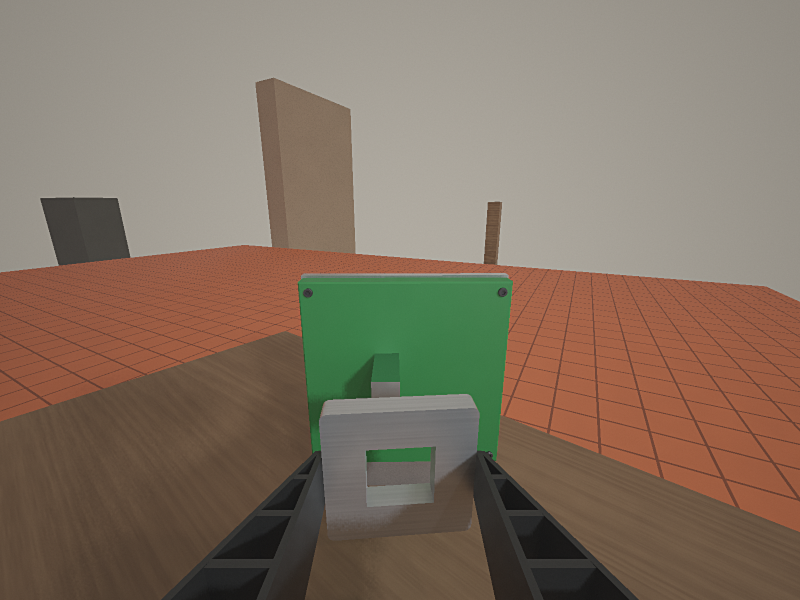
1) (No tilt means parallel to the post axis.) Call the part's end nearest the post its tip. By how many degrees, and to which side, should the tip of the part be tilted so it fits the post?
4° to the right

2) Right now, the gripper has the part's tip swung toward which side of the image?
Left

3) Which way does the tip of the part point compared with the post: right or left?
Left

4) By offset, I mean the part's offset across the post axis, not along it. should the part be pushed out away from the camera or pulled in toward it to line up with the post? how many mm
pulled in toward the camera, 2.2 mm

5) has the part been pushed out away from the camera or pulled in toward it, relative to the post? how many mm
pushed out away from the camera, 2.2 mm

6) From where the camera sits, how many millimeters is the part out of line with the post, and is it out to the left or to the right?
5.7 mm, to the right
